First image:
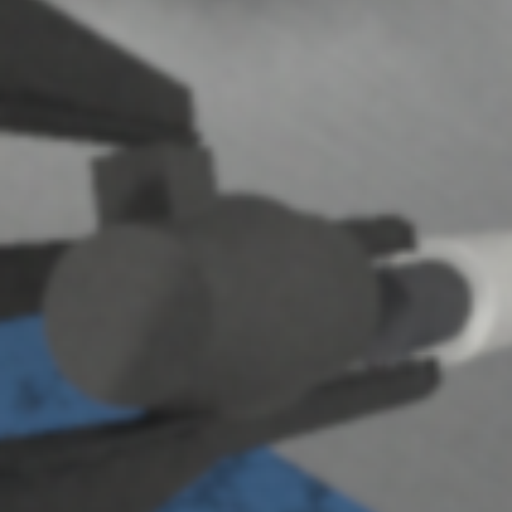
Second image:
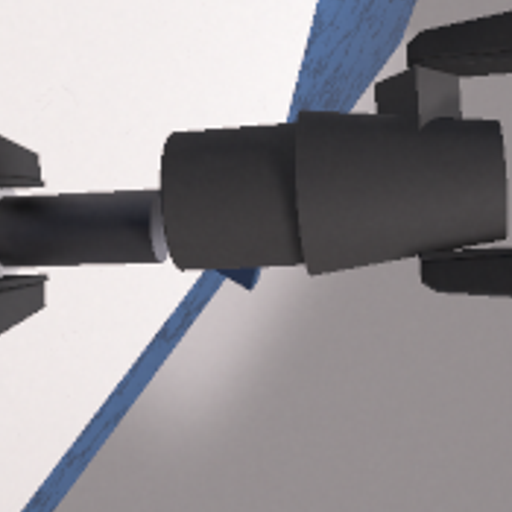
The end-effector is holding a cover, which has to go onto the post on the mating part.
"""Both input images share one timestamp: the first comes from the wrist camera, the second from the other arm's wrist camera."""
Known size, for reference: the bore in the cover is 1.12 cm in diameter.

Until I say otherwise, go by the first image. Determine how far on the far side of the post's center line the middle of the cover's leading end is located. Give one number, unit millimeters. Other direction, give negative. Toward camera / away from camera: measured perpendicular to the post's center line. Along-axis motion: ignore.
+6.1

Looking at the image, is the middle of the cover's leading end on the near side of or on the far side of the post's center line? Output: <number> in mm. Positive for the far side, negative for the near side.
+6.1

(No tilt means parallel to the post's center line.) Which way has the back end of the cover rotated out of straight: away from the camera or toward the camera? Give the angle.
Toward the camera, 2°

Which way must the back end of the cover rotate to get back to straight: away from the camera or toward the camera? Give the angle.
Away from the camera, 2°

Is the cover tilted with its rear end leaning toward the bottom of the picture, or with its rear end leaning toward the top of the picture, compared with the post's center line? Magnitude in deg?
up, 1°

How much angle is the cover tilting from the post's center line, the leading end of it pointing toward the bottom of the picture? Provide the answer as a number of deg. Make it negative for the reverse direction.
+1

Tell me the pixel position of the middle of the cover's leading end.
(296, 299)

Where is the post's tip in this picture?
(368, 316)

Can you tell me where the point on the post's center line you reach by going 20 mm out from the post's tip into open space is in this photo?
(299, 330)

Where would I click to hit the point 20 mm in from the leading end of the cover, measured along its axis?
(225, 306)

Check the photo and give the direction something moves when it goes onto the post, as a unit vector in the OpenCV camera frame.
[0.26, -0.05, 0.96]

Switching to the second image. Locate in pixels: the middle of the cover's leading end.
(176, 201)

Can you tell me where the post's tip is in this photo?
(161, 225)

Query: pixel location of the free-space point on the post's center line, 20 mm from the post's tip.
(304, 219)

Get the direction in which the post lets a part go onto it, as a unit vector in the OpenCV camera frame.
[-0.97, 0.04, 0.26]

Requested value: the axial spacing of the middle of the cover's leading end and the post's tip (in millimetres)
4.1 mm

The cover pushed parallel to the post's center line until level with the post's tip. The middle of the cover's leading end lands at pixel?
(147, 203)

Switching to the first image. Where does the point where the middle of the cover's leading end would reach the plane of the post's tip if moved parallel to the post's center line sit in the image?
(309, 297)

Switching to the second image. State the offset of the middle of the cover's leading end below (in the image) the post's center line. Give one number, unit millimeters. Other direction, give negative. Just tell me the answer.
-3.1
